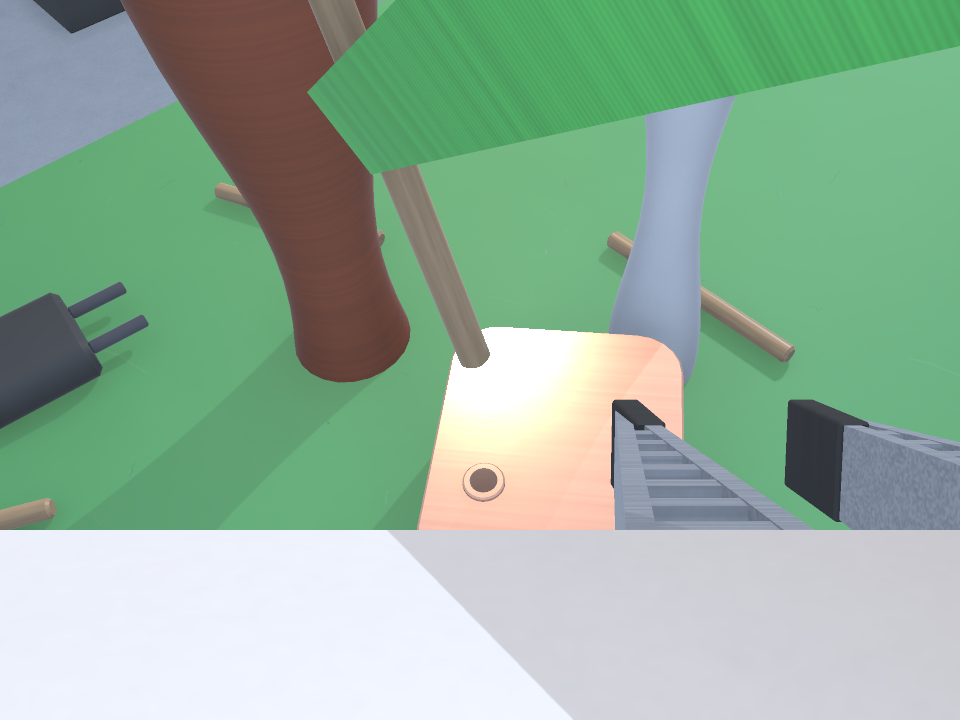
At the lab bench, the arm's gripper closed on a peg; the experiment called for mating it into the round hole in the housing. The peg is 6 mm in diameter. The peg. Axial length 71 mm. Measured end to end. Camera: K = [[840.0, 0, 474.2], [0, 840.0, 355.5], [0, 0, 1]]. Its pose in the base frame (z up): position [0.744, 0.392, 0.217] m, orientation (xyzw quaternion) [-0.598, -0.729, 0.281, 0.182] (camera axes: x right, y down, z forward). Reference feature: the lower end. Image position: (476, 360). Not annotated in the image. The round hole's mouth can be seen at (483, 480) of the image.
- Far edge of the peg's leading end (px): (475, 353)
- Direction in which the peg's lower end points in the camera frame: [0.29, 0.73, 0.61]
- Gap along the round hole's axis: 45 mm
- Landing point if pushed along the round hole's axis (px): (489, 482)

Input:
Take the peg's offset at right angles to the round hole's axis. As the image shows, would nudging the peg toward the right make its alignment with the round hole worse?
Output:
Yes

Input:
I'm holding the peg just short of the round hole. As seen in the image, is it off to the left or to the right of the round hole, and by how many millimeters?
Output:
To the right, 1 mm

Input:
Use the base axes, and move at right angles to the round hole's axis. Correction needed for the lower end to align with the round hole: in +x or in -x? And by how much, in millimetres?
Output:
0 mm

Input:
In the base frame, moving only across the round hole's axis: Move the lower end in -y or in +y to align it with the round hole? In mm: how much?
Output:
2 mm -y

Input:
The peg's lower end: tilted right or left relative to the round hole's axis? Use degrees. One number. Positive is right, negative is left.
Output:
12

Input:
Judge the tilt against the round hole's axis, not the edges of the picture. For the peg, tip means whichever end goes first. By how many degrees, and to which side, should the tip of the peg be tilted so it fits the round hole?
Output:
12° to the left

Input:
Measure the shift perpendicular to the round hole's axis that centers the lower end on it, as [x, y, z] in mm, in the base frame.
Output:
[-0.4, -1.6, 0.0]

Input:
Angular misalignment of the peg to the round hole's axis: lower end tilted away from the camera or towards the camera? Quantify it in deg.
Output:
12° towards

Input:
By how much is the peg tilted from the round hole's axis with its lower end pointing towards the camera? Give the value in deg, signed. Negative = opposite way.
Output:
12

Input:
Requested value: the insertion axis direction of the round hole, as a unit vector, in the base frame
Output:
[0.00, 0.00, -1.00]

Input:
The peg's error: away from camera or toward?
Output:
Toward the camera.
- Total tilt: 17°
